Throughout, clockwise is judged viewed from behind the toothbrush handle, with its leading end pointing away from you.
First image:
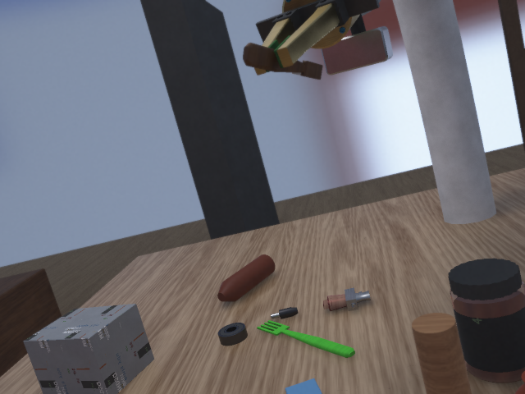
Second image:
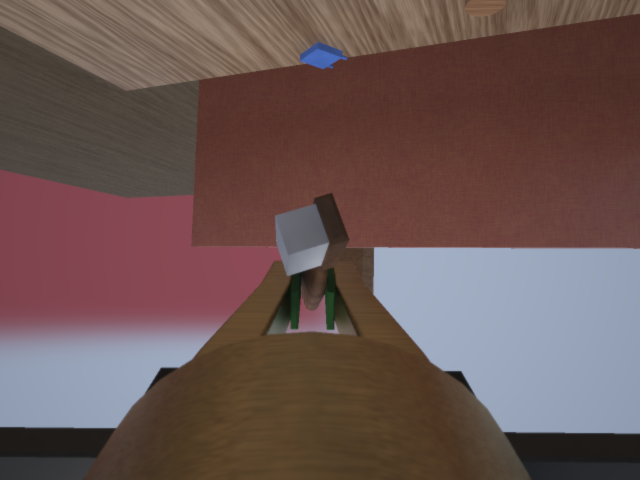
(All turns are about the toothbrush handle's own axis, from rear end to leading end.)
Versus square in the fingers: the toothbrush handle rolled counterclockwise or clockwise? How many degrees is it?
Counterclockwise, 20°
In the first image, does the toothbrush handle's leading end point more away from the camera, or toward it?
Toward
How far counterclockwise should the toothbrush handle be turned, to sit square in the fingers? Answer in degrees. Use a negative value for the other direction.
-20
